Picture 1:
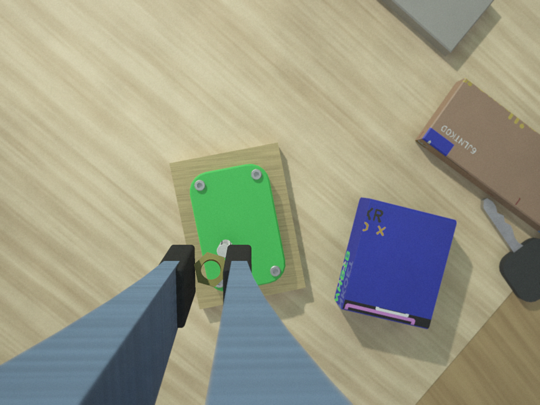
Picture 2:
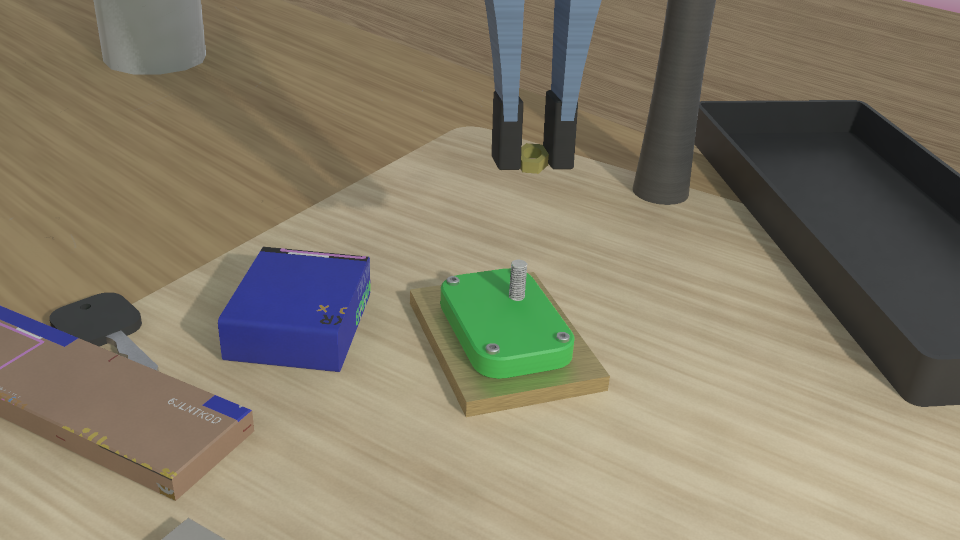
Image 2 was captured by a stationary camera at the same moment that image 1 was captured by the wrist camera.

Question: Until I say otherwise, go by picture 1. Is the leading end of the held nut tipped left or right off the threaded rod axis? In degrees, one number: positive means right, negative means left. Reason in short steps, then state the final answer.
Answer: Leading end at (210, 270)
10 mm back along its center line: (211, 268)
If it were straight, that would be at (207, 277)
The difference has a component of 3.8 px right
At about 3.34 px/mm, that's 3.8 / 3.34 = 1.1 mm
Its back end leans asin(1.1 / 10) = 6° that way, so its leading end points left
Final answer: -6

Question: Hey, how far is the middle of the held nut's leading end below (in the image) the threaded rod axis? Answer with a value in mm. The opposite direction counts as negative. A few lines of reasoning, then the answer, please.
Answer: Leading end at (210, 270), threaded rod at (223, 251)
Gap along the axis ≈ 39.5 mm
Pushed straight on, it lands at (219, 250)
Its miss has a component of 0.6 px up in the image
Scale that way ≈ 2.36 px/mm
Offset = 0.6 / 2.36 = 0.3 mm
Final answer: -0.3

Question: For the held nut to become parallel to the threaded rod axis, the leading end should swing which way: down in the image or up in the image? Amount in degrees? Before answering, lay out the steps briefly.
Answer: Leading end at (210, 270)
10 mm back along its center line: (211, 268)
If it were straight, that would be at (207, 277)
The difference has a component of 8.9 px up in the image
At about 3.29 px/mm, that's 8.9 / 3.29 = 2.7 mm
Its back end leans asin(2.7 / 10) = 16° that way, so its leading end points down in the image
Final answer: Up, 16°
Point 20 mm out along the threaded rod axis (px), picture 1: (220, 260)
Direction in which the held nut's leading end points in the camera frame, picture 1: [-0.16, 0.23, 0.96]
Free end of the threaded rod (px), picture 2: (519, 263)
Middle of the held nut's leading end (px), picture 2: (532, 164)
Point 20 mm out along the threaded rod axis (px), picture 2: (523, 214)
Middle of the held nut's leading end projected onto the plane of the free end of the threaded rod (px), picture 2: (524, 263)
